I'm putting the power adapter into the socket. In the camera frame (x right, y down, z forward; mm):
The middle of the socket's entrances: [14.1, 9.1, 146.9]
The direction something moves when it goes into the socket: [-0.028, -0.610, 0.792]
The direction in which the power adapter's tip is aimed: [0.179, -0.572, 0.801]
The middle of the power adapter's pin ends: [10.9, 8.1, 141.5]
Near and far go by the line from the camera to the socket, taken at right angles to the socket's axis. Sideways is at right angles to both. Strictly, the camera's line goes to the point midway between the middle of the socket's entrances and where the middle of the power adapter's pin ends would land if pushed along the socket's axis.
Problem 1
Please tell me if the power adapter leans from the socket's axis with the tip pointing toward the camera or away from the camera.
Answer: Away
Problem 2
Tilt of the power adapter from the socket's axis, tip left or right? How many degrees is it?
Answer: Right, 11°
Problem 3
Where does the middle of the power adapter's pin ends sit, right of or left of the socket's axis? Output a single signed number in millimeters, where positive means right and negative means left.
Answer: -2.6
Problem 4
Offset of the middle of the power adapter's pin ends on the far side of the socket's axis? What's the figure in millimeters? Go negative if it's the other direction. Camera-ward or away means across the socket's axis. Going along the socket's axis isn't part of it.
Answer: -4.5
